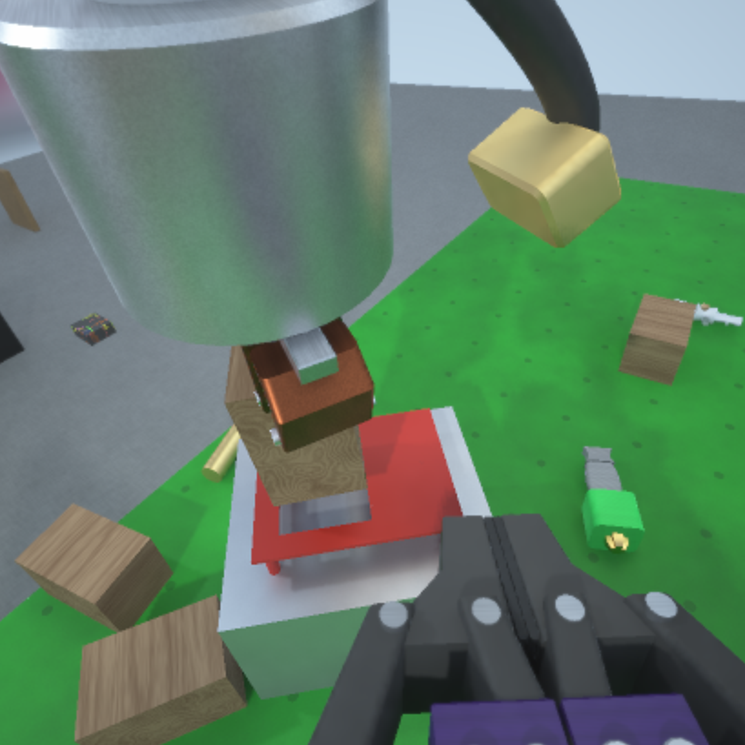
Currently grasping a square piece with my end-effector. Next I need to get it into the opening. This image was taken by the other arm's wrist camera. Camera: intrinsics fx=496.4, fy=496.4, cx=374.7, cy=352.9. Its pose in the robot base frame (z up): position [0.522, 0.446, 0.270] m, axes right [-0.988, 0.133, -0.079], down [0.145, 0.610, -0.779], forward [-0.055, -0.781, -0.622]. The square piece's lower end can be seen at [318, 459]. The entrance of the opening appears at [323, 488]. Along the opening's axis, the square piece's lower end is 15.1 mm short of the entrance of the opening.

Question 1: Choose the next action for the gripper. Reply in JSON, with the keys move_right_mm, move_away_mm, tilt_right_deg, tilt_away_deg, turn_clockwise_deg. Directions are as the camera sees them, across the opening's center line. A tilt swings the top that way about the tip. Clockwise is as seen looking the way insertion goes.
{"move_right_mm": -1.0, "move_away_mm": -3.8, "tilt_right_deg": 3, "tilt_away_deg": 2, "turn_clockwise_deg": 0}
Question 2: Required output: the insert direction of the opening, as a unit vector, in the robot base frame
[0.00, 0.00, -1.00]
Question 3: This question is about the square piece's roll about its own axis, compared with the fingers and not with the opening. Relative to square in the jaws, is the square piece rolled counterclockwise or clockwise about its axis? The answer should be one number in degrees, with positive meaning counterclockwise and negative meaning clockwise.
-17
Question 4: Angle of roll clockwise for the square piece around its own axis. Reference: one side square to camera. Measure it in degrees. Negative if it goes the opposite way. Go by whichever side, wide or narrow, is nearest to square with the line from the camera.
11
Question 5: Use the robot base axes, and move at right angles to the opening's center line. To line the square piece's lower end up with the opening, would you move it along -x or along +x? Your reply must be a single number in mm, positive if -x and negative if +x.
-0.5
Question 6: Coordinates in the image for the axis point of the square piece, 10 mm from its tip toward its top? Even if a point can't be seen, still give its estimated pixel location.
[313, 444]
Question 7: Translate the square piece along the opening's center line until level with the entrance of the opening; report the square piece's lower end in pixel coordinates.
[323, 481]
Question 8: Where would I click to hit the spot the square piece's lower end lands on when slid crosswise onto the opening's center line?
[317, 466]
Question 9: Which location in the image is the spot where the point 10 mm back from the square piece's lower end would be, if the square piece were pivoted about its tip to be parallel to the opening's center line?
[314, 443]
